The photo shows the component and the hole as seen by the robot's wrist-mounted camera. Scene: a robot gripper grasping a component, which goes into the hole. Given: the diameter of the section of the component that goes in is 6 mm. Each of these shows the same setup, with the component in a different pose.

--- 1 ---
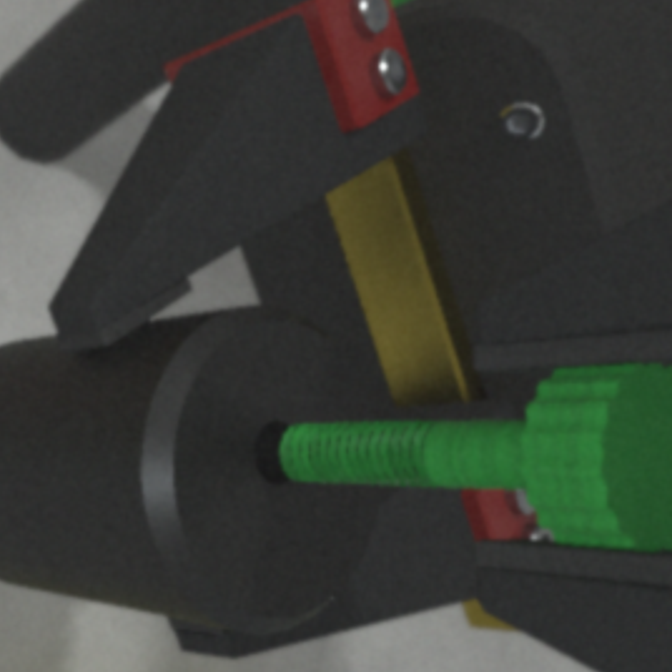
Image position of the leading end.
(298, 452)

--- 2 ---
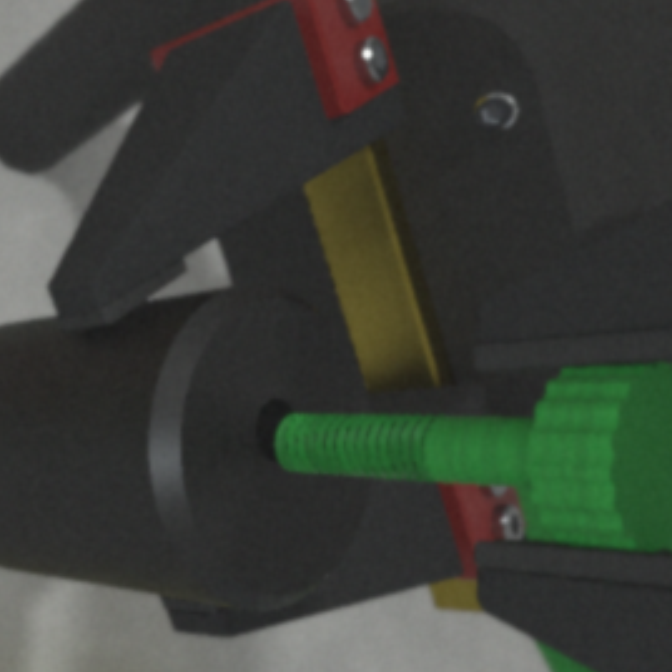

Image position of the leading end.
(292, 442)

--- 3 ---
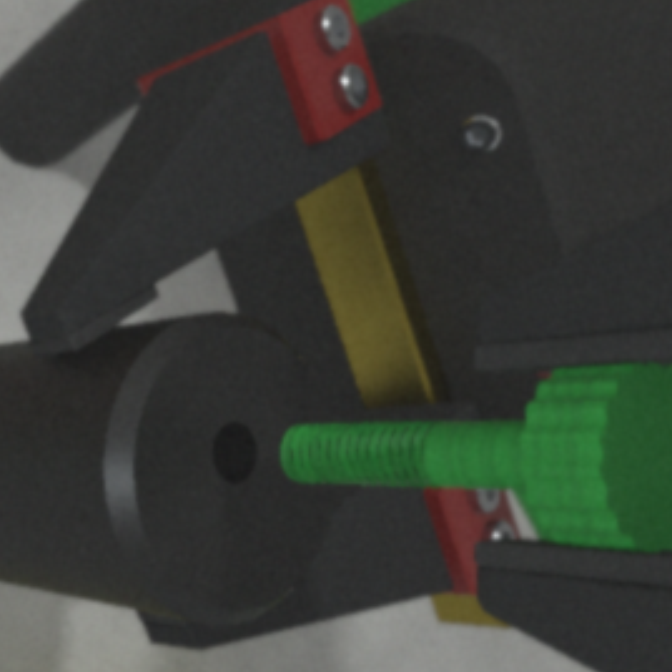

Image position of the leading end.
(299, 453)

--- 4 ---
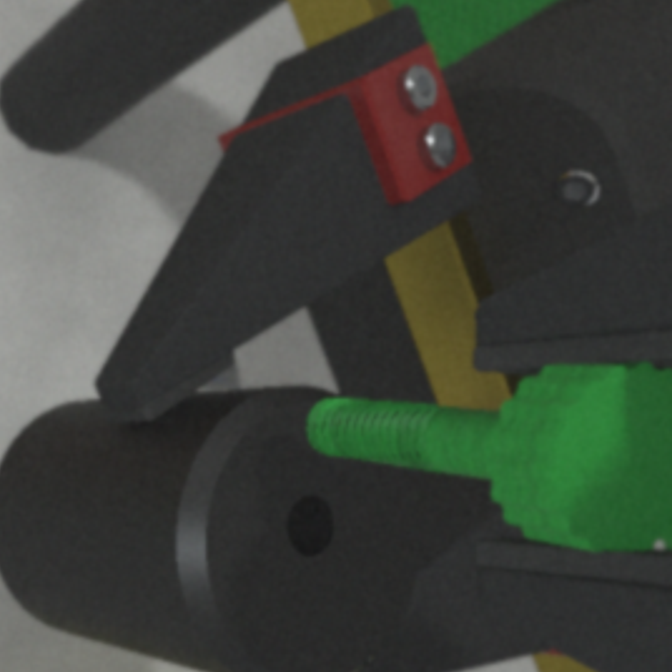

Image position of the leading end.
(330, 425)

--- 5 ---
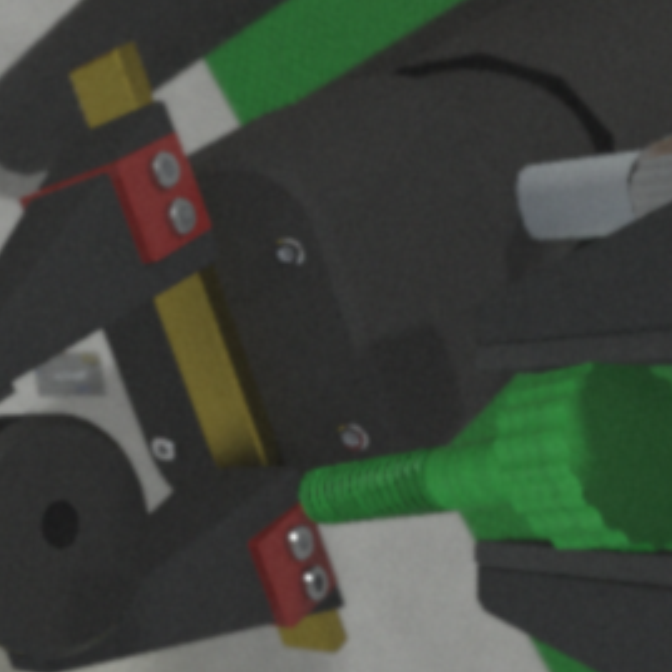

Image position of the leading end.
(322, 497)

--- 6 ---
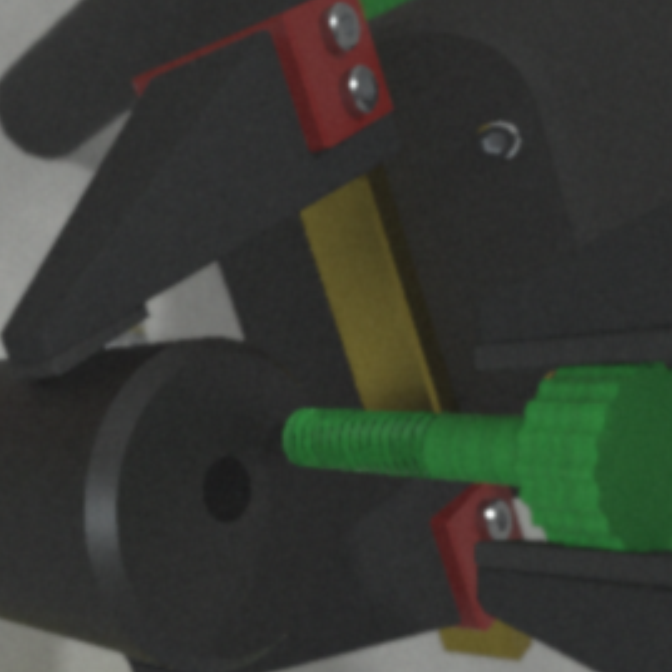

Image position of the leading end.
(302, 437)

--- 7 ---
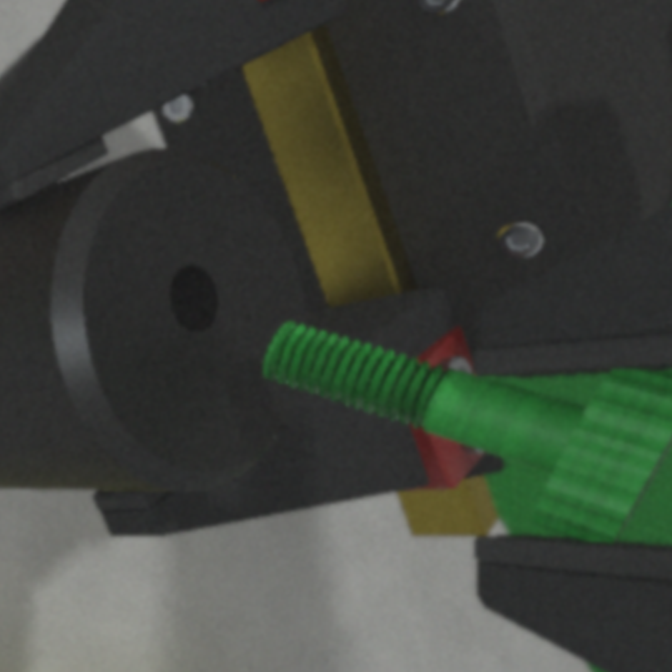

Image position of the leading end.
(277, 349)
